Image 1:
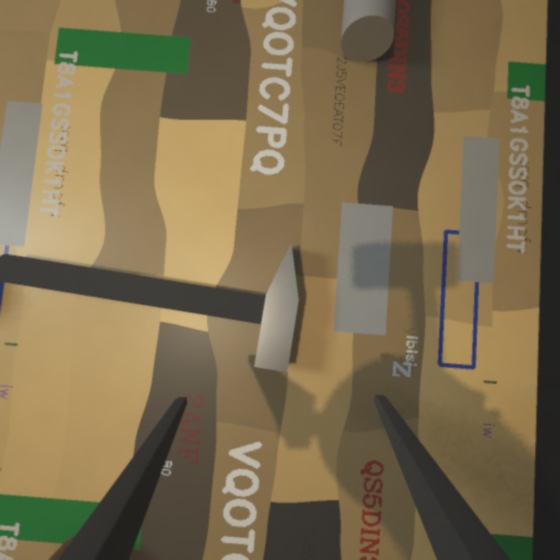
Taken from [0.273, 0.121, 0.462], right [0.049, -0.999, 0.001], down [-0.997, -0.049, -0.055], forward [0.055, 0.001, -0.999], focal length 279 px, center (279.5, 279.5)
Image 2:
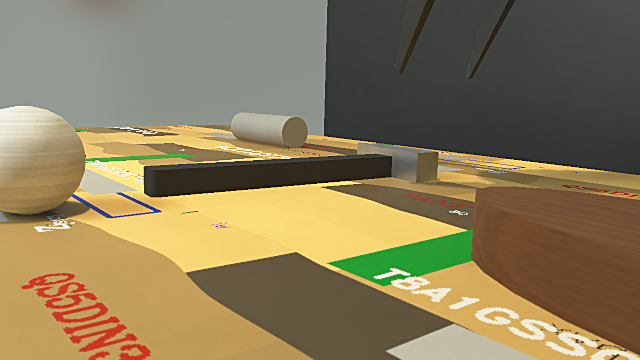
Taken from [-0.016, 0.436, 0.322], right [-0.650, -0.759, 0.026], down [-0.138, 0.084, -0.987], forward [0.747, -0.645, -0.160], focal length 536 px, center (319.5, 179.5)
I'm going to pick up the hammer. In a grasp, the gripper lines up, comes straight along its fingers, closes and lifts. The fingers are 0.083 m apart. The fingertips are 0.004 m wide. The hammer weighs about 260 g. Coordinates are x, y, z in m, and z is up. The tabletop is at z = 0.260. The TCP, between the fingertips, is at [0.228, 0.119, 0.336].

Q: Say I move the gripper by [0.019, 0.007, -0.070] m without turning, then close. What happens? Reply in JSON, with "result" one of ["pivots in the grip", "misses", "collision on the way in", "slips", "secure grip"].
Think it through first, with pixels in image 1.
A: Open fingertips: [211, 334] and [330, 333]
Their height above the table: 0.007 m
Way in: clear.
The fingers overlap it by 0.016 m from their tips.
Width at the pads: 0.023 m
Once gripped, the pads press on it about 10° from head-on.
Weight: about 260 g
Center of mass: [260, 312]
The pads can hold that.
Answer: {"result": "secure grip"}

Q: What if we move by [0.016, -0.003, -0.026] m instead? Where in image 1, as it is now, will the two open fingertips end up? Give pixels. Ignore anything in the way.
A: [211, 351] and [365, 350]

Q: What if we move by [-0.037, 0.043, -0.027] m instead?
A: [119, 447] and [275, 445]

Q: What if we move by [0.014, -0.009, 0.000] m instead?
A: [208, 369] and [394, 367]

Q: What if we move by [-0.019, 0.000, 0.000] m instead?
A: [184, 445] and [372, 442]
